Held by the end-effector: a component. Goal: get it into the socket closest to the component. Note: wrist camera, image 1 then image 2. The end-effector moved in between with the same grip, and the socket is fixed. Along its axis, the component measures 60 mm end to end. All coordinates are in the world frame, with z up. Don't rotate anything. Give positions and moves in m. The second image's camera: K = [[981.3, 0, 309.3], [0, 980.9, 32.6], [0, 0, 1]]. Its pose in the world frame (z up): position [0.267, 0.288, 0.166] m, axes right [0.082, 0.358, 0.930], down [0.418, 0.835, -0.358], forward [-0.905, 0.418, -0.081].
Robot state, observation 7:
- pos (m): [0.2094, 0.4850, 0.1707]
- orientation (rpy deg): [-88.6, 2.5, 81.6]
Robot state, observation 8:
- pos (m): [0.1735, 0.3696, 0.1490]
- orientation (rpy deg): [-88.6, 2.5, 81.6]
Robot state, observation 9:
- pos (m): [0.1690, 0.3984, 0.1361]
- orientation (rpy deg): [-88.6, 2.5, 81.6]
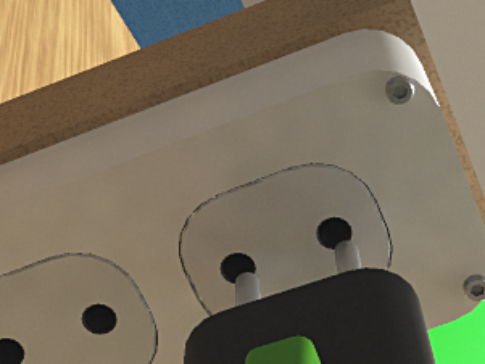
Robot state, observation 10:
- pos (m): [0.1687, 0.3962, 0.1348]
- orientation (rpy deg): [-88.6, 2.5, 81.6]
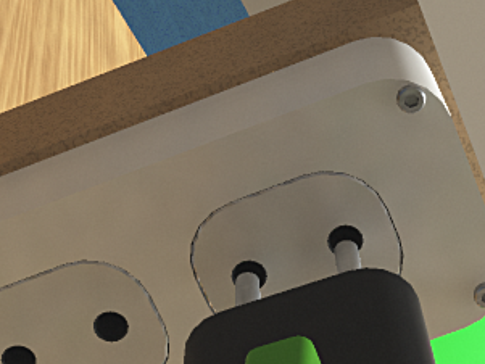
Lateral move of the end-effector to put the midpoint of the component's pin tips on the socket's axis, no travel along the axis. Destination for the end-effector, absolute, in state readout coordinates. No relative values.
[0.1687, 0.3960, 0.1351]

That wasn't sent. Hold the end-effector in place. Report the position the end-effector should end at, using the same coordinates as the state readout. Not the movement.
[0.1687, 0.3962, 0.1348]
